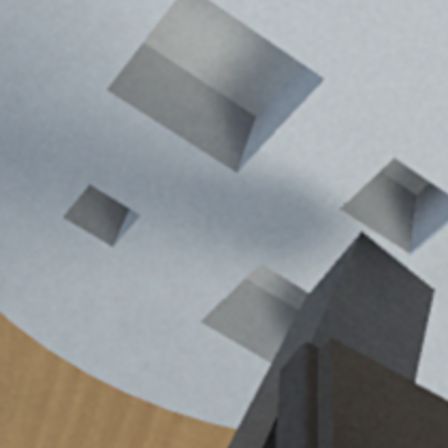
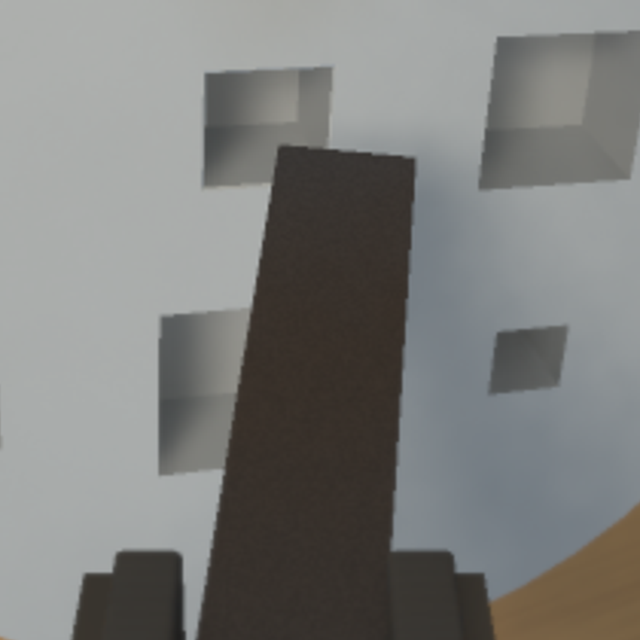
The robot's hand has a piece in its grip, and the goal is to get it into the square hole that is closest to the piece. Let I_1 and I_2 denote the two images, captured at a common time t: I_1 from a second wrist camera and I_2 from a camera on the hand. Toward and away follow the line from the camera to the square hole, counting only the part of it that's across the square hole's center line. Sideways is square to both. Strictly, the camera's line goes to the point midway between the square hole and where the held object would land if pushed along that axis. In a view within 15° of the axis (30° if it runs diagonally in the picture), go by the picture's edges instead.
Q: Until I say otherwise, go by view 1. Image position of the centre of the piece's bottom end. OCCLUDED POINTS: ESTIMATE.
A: (369, 293)
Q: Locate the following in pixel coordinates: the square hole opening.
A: (401, 208)
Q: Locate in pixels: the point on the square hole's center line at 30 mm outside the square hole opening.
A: (382, 353)
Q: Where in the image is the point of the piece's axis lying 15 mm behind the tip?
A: (354, 334)
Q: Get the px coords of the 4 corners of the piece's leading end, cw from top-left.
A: (361, 230), (435, 289), (377, 355), (305, 297)
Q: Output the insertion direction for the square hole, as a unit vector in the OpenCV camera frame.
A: [0.13, -0.58, 0.81]
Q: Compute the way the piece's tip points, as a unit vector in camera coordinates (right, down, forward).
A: [0.16, -0.19, 0.97]
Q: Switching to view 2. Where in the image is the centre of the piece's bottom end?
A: (343, 199)
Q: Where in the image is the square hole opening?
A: (268, 129)
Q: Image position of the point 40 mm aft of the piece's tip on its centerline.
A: (305, 536)
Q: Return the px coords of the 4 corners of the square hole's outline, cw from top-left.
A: (206, 74), (333, 67), (326, 180), (204, 188)
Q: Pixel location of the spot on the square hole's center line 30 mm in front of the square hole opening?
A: (333, 271)
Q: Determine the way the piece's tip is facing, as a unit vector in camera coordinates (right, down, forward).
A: [0.09, -0.68, 0.73]
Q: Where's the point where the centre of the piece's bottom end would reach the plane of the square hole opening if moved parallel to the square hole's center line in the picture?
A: (308, 131)
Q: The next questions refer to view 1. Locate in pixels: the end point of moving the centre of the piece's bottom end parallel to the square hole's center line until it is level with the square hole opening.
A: (380, 222)
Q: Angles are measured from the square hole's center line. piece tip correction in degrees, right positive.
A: -4
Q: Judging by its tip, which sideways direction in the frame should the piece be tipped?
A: Left
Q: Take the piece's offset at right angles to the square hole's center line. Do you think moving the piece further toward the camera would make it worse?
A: No
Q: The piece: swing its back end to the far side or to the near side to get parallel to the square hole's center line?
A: far side
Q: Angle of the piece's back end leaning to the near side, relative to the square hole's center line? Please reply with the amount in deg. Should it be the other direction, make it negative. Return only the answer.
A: +24
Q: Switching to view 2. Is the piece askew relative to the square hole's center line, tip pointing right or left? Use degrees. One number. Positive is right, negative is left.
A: +23
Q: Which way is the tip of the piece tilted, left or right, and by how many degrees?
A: Right, 23 degrees
